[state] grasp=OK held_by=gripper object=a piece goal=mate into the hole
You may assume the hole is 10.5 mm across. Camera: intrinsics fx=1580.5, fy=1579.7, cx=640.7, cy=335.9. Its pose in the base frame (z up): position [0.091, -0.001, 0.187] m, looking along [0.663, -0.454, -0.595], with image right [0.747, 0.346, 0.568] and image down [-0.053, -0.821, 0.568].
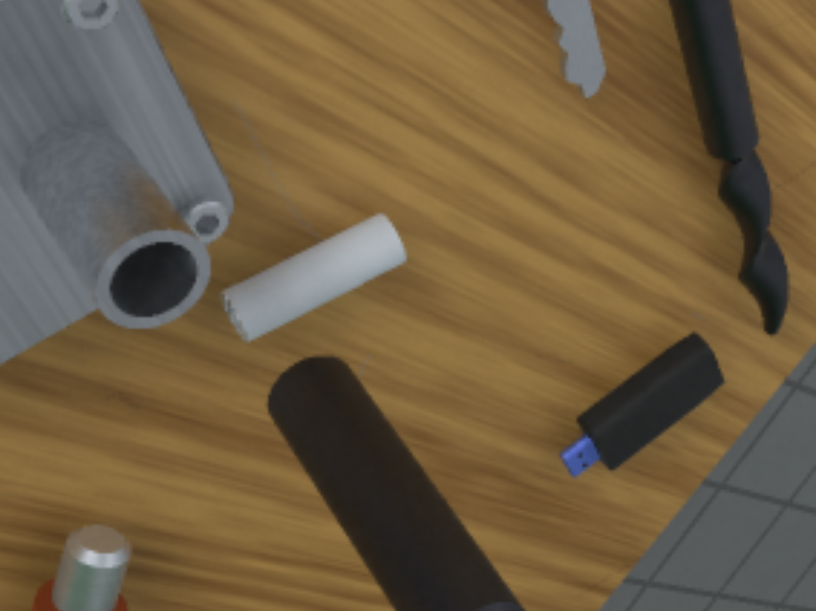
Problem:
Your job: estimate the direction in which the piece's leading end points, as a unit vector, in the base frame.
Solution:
[0.06, -0.02, -1.00]
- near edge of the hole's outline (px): [133, 251]

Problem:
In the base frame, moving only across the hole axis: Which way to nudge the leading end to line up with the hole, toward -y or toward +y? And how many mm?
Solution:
-y, 1.9 mm

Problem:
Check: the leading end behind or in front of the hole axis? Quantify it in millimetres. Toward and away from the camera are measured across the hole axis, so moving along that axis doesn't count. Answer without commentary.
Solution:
behind, 3.2 mm

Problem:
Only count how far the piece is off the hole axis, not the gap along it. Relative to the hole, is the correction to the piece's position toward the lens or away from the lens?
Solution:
Toward the lens
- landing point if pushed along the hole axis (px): [214, 264]
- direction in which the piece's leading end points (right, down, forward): [-0.53, -0.56, 0.64]

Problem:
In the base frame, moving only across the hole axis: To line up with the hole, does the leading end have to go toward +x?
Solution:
no

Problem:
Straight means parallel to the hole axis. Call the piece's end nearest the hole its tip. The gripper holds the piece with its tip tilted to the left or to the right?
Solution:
The tip is tilted to the right.

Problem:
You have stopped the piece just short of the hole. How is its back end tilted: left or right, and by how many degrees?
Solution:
Left, 2°

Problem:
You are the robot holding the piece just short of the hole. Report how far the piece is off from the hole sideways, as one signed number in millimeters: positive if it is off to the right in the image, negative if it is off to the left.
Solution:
+6.6 mm

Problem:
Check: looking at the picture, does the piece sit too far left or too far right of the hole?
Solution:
Too far right
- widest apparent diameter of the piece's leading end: 74 px
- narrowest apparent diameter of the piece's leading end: 52 px
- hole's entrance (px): [154, 280]
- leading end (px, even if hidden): [307, 387]
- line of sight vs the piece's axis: 44 degrees

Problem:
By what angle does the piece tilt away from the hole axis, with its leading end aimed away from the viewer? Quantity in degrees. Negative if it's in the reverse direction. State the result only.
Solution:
3

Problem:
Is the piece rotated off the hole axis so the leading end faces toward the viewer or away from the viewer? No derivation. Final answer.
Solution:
away

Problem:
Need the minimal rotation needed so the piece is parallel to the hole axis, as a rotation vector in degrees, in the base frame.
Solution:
[1, 3, 0]
